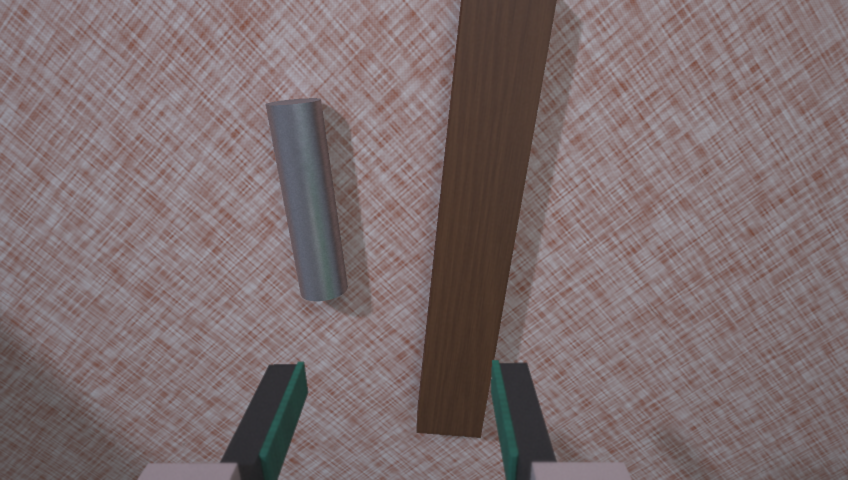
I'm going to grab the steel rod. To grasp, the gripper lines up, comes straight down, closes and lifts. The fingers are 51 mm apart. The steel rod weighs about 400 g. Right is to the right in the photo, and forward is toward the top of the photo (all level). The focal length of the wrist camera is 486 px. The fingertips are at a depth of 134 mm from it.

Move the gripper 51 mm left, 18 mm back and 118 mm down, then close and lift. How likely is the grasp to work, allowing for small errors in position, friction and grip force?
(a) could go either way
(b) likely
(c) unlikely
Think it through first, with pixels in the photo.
Open fingertips: [264, 258] and [363, 257]
Their height above the table: 20 mm
Way in: clear.
The fingers overlap it by 5 mm from their tips.
They meet a corner or a slope.
That's too steep for friction to hold.
Answer: c

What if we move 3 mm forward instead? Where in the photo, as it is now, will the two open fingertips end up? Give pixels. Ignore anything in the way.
[305, 368] and [491, 367]

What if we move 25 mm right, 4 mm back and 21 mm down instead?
[402, 347] and [562, 346]
